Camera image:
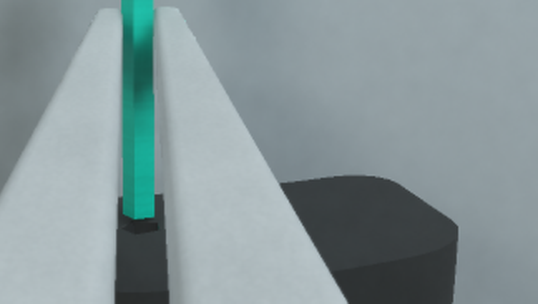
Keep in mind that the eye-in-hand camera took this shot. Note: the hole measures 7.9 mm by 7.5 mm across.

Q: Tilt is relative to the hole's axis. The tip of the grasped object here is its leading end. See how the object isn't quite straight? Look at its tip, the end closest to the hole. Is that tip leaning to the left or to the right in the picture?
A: Left

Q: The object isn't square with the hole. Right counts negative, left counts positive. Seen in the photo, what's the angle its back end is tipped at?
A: -2°

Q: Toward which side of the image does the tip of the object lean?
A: Left

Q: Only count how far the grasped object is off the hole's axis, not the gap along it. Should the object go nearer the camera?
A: Yes

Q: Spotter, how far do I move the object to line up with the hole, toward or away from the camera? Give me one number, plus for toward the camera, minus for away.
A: +5 mm

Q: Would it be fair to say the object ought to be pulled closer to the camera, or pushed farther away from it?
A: pulled
